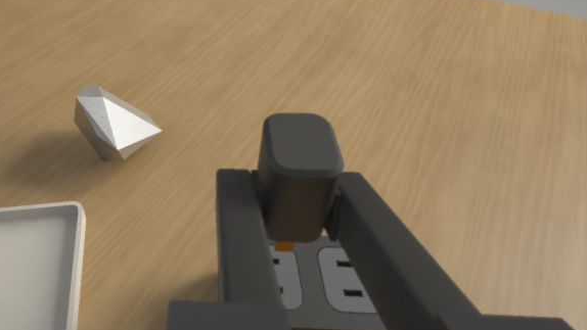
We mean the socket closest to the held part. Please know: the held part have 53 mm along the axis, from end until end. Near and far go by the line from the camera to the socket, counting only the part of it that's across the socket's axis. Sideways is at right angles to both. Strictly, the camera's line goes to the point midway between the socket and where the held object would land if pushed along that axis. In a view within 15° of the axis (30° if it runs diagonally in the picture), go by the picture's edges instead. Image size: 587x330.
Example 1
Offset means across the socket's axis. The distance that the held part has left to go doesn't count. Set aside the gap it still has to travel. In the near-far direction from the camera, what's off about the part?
It's too far from the camera.
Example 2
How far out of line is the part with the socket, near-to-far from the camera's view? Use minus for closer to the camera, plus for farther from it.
+0.8 mm
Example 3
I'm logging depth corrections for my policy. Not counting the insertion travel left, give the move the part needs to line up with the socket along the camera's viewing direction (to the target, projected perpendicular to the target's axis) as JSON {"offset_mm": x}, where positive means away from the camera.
{"offset_mm": -0.8}
